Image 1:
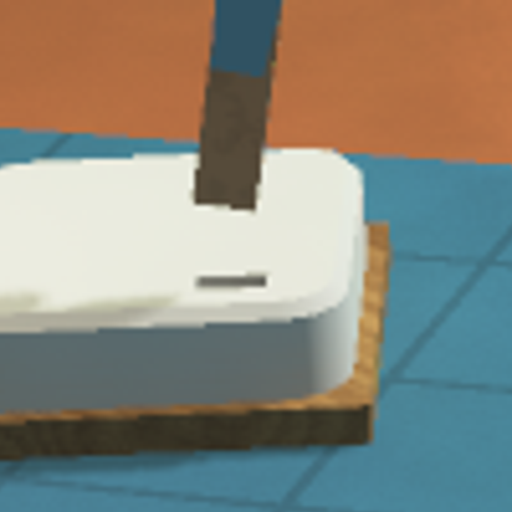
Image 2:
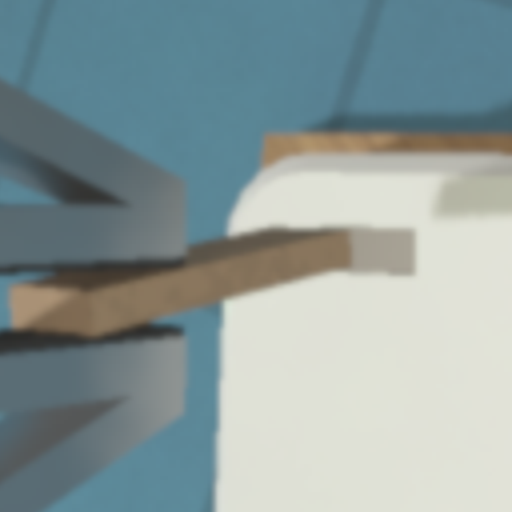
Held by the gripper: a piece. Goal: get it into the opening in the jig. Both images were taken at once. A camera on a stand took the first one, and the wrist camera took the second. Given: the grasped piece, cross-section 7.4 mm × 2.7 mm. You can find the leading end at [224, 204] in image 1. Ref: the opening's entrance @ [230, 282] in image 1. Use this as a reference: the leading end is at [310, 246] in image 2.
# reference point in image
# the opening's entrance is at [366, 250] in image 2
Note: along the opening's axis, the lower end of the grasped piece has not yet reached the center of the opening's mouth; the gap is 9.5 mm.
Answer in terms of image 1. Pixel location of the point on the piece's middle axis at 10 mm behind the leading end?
[235, 117]
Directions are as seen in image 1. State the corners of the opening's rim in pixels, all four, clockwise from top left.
[196, 277], [267, 274], [265, 286], [193, 290]
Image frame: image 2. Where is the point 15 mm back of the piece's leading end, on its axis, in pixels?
[172, 280]
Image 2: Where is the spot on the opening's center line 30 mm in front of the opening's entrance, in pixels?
[163, 242]
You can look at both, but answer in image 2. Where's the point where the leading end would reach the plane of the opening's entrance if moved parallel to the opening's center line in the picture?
[366, 248]
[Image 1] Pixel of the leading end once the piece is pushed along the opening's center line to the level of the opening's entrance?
[230, 282]
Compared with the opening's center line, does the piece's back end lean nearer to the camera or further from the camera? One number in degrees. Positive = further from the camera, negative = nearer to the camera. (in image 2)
11
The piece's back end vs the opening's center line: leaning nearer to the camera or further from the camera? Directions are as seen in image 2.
further
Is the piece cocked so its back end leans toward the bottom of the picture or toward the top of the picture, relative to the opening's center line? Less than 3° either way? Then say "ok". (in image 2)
down
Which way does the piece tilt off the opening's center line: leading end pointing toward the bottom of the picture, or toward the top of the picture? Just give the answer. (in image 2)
up
